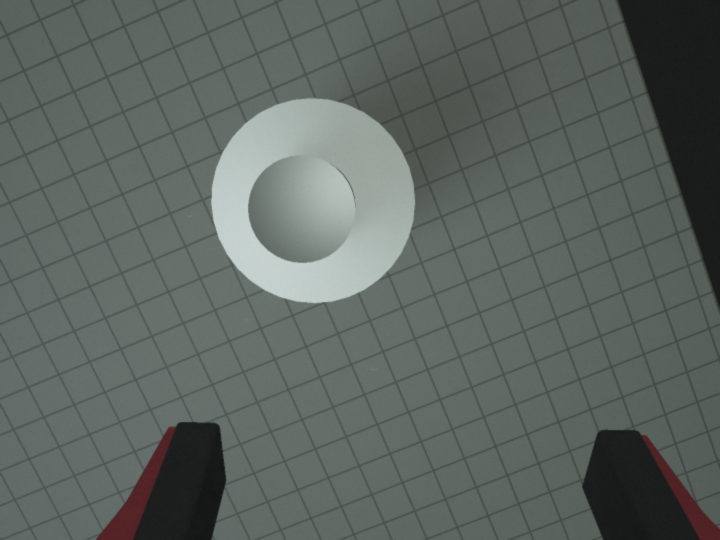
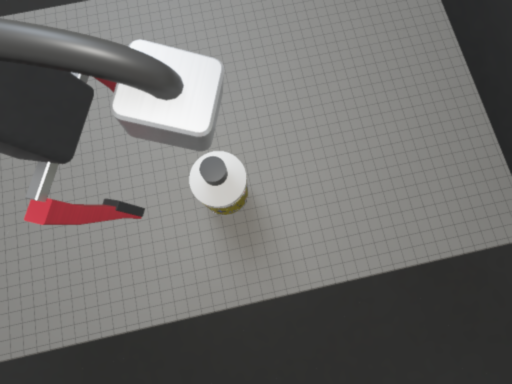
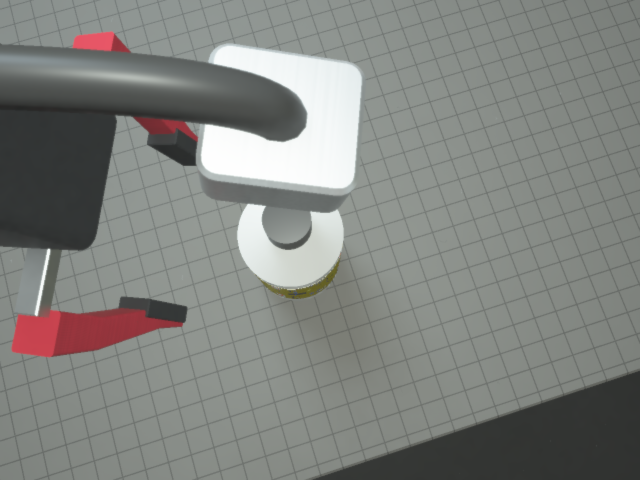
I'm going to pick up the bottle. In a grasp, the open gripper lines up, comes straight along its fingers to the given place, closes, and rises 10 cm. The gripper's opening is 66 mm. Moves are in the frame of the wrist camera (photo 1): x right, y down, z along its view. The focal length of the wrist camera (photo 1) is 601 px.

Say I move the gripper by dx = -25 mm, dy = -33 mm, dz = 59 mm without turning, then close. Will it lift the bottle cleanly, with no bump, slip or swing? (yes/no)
no

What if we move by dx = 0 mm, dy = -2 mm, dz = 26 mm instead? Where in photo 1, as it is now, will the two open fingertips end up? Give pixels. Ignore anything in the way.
(249, 407) and (544, 413)

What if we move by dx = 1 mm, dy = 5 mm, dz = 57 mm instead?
(274, 408) and (514, 413)

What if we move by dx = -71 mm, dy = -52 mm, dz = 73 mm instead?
(43, 205) and (262, 210)

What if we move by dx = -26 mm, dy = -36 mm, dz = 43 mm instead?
(161, 259) and (422, 265)

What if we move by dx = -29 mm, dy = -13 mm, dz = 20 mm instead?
(107, 364) and (416, 370)

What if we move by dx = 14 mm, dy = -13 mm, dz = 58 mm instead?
(322, 340) and (560, 345)
